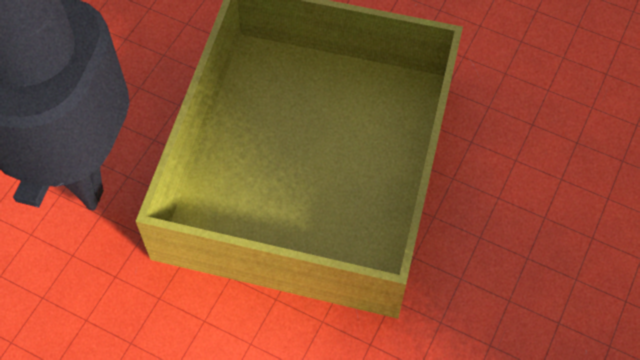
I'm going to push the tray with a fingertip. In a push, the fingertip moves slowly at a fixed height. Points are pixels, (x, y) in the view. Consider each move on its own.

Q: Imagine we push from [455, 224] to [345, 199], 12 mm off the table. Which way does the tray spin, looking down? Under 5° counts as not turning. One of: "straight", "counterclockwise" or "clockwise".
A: clockwise

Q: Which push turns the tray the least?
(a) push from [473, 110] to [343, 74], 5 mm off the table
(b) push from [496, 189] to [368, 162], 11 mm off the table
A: (b)

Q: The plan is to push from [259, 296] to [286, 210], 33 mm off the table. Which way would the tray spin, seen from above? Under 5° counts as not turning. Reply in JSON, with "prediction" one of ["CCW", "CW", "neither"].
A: {"prediction": "neither"}

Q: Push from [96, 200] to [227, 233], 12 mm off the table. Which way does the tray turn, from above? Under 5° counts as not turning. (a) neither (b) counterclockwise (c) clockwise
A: b

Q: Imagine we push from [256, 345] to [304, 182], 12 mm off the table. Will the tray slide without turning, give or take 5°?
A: Yes

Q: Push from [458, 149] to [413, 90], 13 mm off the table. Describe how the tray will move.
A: It slides, and turns counterclockwise by about 15° (seen from above).

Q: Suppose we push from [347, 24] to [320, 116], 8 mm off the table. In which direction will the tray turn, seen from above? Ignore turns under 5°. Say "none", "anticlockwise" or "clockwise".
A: none

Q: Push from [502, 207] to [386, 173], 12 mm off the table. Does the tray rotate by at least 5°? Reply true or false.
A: false

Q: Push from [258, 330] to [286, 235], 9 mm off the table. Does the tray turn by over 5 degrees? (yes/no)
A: no
